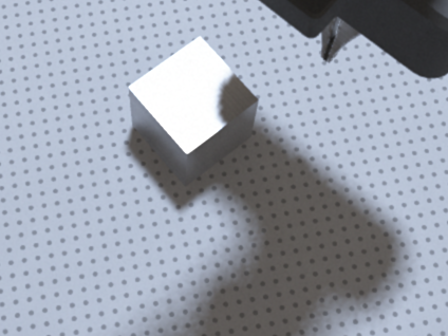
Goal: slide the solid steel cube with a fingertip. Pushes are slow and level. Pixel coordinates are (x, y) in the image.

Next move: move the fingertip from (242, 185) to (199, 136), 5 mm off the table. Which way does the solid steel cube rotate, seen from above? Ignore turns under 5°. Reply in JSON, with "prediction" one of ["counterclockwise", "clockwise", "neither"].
{"prediction": "neither"}
